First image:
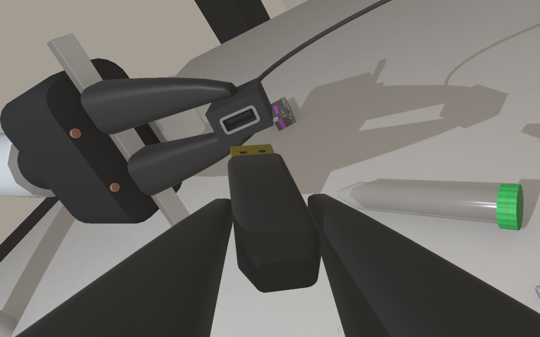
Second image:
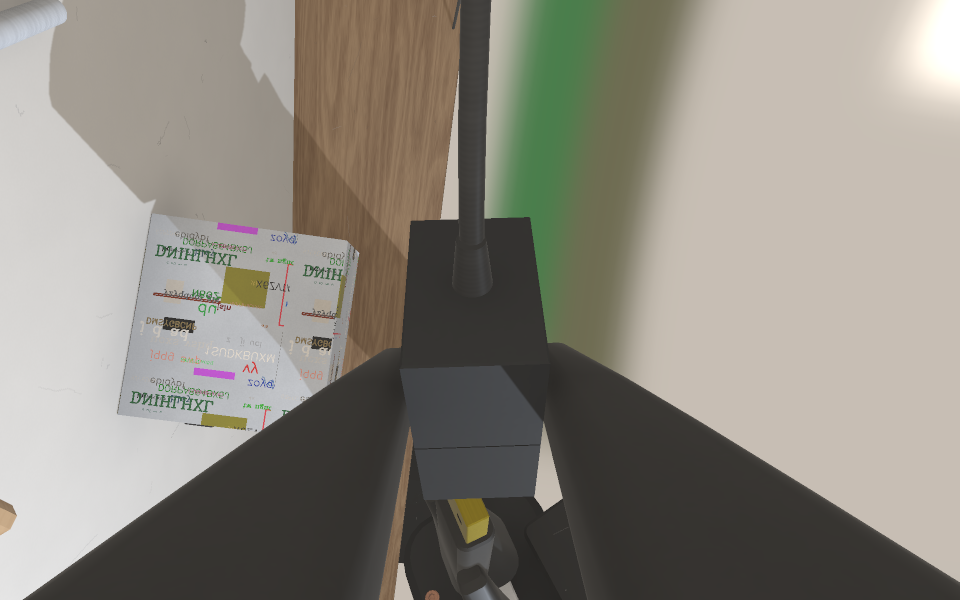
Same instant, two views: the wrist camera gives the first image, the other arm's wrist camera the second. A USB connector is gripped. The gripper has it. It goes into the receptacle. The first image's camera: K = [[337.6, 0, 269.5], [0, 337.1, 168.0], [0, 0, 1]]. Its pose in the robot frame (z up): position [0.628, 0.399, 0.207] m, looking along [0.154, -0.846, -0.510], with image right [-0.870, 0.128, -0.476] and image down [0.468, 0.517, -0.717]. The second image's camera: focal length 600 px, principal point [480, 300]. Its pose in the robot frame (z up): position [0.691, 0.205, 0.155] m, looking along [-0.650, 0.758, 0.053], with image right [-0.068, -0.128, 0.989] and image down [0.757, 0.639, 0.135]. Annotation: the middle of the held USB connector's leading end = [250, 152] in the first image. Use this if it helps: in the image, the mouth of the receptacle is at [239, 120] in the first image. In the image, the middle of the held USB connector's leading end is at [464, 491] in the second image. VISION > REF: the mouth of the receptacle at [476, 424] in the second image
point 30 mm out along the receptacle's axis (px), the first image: [233, 150]
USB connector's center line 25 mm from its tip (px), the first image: [262, 191]
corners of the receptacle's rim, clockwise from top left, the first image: [222, 120], [251, 107], [257, 119], [227, 132]
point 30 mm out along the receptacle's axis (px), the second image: [479, 514]
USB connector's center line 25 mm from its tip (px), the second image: [464, 528]
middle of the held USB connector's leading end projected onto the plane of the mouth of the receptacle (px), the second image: [458, 399]
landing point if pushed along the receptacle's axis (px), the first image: [253, 121]

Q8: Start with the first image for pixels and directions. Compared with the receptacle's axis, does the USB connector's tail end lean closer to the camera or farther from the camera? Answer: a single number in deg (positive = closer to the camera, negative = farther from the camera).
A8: 2

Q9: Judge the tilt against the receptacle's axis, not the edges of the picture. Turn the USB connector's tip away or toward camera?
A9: toward

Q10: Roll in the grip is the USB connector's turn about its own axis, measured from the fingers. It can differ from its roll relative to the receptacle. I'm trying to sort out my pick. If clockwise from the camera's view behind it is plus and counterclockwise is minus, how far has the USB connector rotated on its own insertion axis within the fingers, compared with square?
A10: 2°

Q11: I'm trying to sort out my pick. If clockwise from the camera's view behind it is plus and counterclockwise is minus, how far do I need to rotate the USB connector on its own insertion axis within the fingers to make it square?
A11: -2°

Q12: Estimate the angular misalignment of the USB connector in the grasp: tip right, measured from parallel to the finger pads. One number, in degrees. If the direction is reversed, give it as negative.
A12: -8

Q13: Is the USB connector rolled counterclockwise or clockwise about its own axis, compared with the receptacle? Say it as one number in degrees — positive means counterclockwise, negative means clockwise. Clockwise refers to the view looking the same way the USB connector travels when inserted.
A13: -23

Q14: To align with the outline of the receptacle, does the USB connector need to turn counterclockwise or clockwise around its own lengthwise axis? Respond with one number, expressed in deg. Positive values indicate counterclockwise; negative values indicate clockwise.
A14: 23

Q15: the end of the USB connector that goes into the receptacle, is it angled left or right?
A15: left

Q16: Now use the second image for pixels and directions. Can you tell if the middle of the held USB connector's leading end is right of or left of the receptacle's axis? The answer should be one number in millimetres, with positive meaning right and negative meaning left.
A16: -2

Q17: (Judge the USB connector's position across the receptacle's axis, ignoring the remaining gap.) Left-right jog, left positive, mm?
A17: -2 mm

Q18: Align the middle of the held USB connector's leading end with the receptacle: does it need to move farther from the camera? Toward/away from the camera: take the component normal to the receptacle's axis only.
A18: no
